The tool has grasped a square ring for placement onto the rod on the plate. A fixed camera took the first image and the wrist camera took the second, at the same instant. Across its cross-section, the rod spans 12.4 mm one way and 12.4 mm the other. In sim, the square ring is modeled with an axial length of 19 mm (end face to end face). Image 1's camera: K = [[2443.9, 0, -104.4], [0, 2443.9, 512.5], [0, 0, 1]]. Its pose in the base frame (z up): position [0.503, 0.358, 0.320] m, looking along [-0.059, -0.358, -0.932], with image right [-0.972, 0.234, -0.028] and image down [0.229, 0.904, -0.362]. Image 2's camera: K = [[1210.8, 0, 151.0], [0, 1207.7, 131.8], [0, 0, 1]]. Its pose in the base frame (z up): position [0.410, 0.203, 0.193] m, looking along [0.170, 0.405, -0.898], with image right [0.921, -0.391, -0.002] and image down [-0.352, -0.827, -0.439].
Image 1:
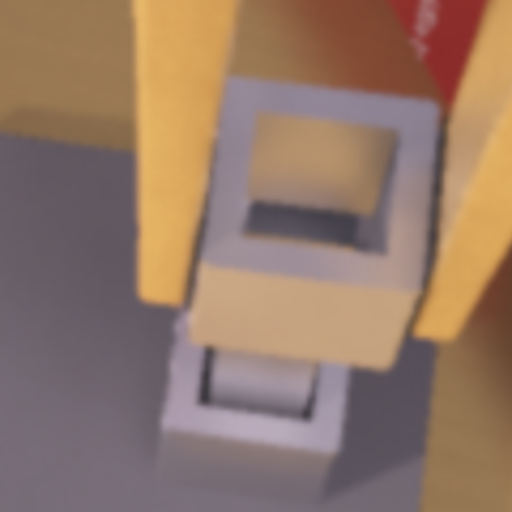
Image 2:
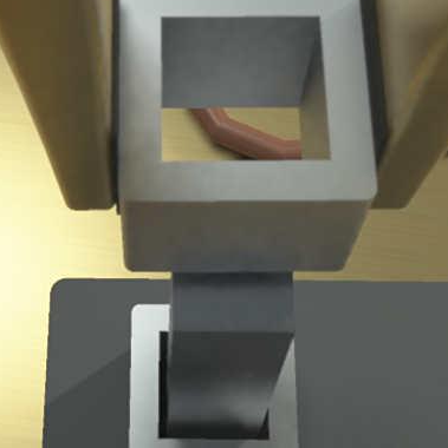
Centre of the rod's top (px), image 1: [306, 192]
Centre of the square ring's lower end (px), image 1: [298, 266]
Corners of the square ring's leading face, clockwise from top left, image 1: [208, 164], [409, 189], [391, 371], [184, 344]
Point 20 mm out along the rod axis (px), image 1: [330, 100]
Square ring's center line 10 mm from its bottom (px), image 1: [310, 223]
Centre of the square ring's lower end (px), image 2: [231, 171]
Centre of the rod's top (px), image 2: [232, 273]
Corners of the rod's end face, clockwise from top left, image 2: [172, 216], [290, 218], [295, 332], [172, 330]
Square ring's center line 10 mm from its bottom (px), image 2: [237, 129]
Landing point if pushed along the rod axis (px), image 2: [230, 179]
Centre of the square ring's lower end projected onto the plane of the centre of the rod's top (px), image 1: [295, 275]

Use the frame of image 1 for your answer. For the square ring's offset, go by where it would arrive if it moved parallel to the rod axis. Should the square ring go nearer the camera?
No

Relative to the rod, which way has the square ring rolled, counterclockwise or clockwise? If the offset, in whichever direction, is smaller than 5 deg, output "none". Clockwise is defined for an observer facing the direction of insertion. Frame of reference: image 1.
none

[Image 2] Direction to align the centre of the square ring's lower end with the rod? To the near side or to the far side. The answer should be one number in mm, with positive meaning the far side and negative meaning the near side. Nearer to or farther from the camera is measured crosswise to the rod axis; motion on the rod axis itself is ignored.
-10

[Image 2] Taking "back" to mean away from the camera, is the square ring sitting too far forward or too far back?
too far back

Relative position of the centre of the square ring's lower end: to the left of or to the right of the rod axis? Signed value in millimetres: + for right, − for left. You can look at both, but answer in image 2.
-2
